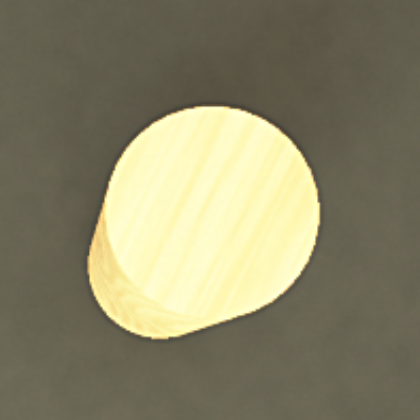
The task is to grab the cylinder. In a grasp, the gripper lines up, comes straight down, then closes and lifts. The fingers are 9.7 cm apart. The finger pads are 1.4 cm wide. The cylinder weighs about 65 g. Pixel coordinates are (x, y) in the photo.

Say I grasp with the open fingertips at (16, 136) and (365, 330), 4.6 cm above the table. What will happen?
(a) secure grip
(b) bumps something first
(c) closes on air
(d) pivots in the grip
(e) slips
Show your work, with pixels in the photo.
Way in: clear.
The fingers overlap it by 2.3 cm from their tips.
Width at the pads: 4.4 cm
Once gripped, the pads press on it head-on.
Weight: about 65 g
Center of mass: (181, 244), 0.1 cm horizontally from the middle of where it's gripped
The pads can hold that.
Answer: a
